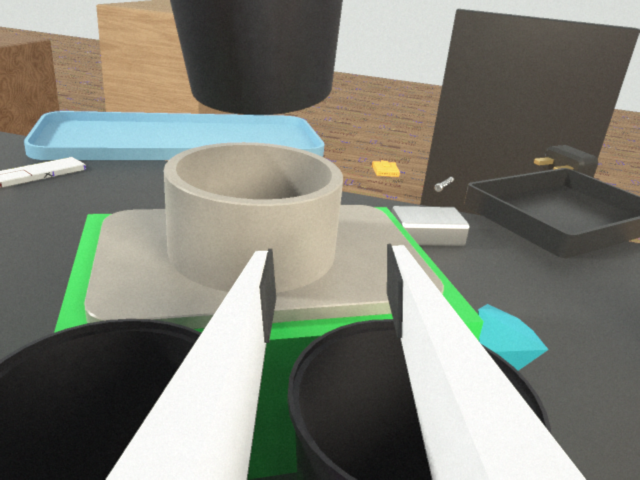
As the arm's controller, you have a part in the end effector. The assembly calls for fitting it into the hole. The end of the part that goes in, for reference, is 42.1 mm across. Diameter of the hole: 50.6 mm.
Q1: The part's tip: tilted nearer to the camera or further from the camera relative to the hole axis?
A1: further
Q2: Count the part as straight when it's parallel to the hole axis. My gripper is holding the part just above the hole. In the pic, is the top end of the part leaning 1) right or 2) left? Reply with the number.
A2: 2
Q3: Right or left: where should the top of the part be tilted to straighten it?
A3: right
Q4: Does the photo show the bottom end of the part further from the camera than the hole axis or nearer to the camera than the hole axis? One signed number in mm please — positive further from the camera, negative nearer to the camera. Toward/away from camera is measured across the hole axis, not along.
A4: -2.2
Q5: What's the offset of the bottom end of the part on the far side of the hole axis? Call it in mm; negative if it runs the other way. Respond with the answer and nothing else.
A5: -2.2
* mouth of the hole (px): (255, 168)
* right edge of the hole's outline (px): (331, 172)
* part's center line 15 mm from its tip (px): (259, 35)
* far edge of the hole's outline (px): (256, 145)
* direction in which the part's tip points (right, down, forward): [-0.01, 0.80, 0.60]
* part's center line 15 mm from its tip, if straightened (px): (264, 33)
